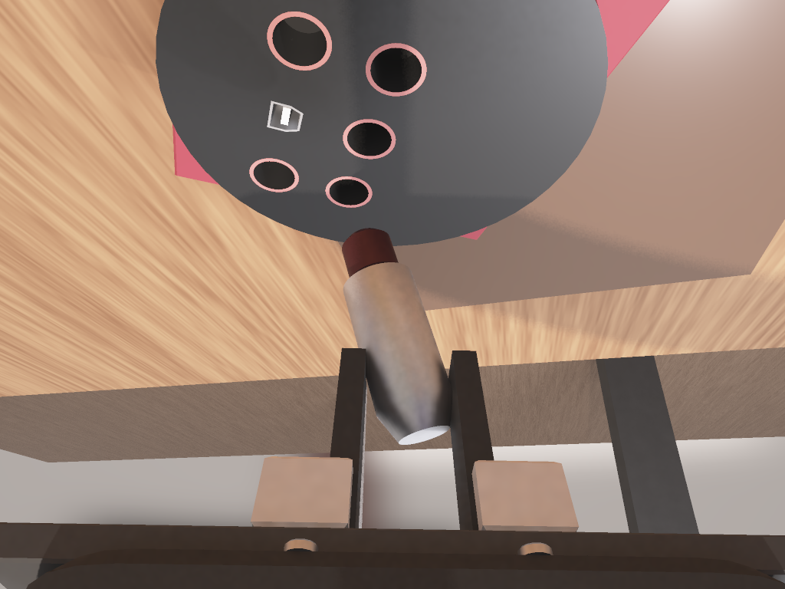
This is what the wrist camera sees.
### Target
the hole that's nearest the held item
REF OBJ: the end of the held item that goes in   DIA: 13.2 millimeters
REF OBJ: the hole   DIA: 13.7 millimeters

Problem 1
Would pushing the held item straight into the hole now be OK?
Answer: No. Swing the held item's tail end 16.4° left, pivoting on its tip. Shift the held item 2.1 mm away from the camera. Then guide it straight in.
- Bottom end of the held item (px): (364, 238)
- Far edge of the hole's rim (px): (368, 155)
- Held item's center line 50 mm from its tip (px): (419, 418)
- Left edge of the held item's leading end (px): (347, 241)
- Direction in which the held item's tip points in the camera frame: [-0.27, -0.85, 0.46]
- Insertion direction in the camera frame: [0.01, -0.87, 0.50]
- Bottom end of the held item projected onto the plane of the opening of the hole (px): (369, 134)
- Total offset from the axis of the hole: 2.1 mm
